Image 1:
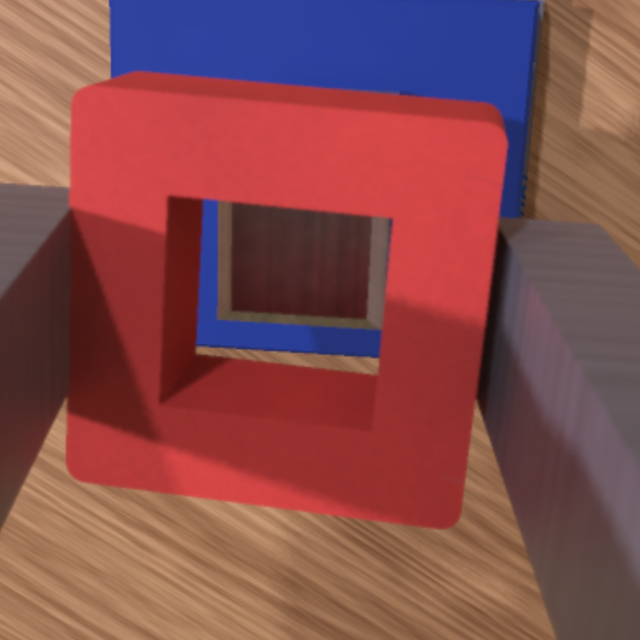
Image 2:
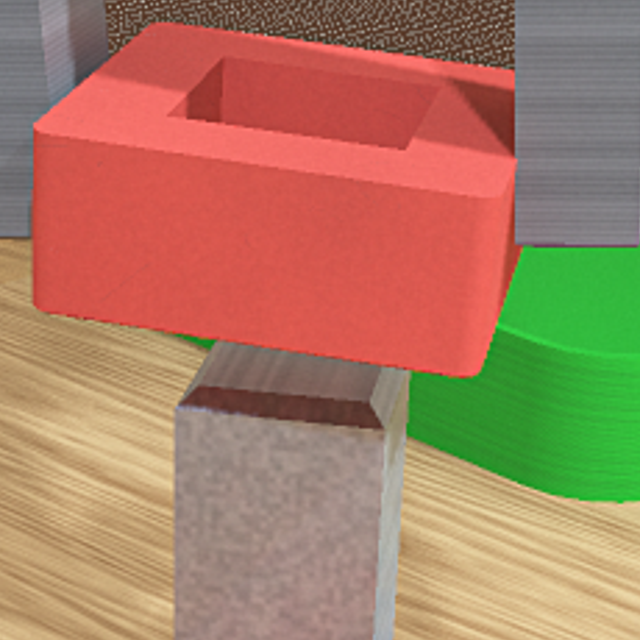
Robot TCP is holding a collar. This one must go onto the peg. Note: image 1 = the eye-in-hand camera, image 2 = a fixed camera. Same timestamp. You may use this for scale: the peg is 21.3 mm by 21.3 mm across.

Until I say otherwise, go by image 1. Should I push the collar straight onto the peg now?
No. Swing the collar's rear end 3° right, pivoting on its leading end. Twist it 2° counterclockwise, as seen from its rear end. Then guide it straight on.
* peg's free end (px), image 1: (300, 249)
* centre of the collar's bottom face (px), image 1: (296, 272)
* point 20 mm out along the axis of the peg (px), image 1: (282, 300)
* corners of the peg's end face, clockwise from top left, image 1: (232, 177), (374, 184), (366, 319), (230, 311)
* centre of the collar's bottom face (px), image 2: (296, 268)
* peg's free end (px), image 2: (298, 363)
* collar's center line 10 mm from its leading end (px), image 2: (304, 172)
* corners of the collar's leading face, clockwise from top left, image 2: (149, 176), (528, 232), (477, 382), (26, 311)
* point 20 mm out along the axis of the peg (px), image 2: (304, 171)
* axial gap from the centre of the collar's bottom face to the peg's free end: 10.1 mm
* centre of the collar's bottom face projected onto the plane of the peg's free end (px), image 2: (293, 363)
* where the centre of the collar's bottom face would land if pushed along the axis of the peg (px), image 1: (304, 248)
